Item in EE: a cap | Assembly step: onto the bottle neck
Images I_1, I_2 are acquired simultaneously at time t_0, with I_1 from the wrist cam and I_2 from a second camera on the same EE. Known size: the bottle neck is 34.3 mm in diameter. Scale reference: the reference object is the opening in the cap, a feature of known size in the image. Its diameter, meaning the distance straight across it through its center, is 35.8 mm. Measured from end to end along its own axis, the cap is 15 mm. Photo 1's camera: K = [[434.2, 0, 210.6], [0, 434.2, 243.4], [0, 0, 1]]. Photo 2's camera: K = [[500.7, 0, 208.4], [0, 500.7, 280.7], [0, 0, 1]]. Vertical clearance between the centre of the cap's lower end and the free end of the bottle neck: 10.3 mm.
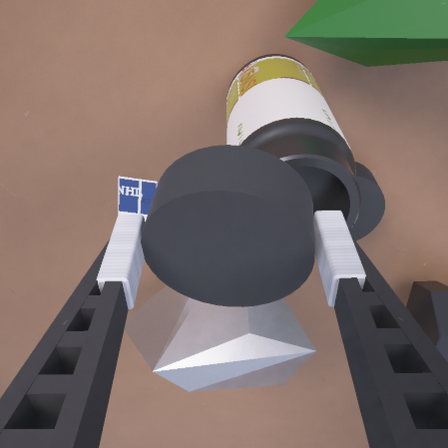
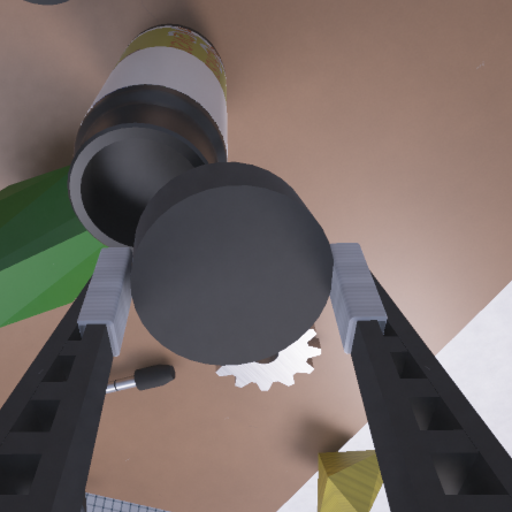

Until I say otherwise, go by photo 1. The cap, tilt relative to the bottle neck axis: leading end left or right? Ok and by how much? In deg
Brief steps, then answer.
Leading end at (232, 210)
10 mm back along its center line: (228, 239)
If it were straight, that would be at (233, 234)
The difference has a component of 5.9 px left
At about 4.28 px/mm, that's 5.9 / 4.28 = 1.4 mm
Its back end leans asin(1.4 / 10) = 8° that way, so its leading end points right
Answer: Right, 8°
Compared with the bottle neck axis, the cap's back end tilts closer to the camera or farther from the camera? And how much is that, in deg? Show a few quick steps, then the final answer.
Leading end at (232, 210)
10 mm back along its center line: (228, 239)
If it were straight, that would be at (233, 234)
The difference has a component of 4.8 px farther from the camera
At about 3.44 px/mm, that's 4.8 / 3.44 = 1.4 mm
Its back end leans asin(1.4 / 10) = 8° that way, so its leading end points closer to the camera
Answer: Farther, 8°
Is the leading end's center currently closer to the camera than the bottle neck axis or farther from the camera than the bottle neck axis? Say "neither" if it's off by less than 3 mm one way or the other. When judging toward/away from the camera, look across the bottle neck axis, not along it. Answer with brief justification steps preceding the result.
Photo 1: leading end at (232, 210), bottle neck at (298, 211)
Photo 2: leading end at (224, 250), bottle neck at (142, 197)
Let g be the gap along the axis, d the offset away from photo 1's camera, and s the offset to the right in photo 1
s ≈ -16.9 mm
In photo 1 it looks -4.3 mm out along the axis: 0.58 g + 0.81 d + 0.1 s = -4.3
In photo 2 it looks 6.1 mm out along the axis: 0.5 g - 0.76 d + 0.41 s = 6.1
Solving: g = 10.1 mm, d = -10.5 mm
Answer: Closer
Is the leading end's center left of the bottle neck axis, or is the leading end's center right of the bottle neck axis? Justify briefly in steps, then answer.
Leading end at (232, 210), bottle neck at (298, 211)
Gap along the axis ≈ 10.3 mm
Pushed straight on, it lands at (231, 189)
Its miss has a component of 62.7 px left
Scale that way ≈ 3.7 px/mm
Offset = 62.7 / 3.7 = 16.9 mm
Answer: Left
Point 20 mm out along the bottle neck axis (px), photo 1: (309, 257)
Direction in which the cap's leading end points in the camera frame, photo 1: [0.13, -0.73, 0.67]
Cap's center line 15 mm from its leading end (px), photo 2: (233, 283)
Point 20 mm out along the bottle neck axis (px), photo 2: (129, 247)
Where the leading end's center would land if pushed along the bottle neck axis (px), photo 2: (224, 225)
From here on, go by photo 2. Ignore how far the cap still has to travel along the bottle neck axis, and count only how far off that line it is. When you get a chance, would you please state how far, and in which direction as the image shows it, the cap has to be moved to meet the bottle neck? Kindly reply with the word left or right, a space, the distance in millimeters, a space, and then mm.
left 19.4 mm
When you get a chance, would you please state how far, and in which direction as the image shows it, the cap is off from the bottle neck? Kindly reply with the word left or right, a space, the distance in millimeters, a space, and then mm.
right 19.4 mm
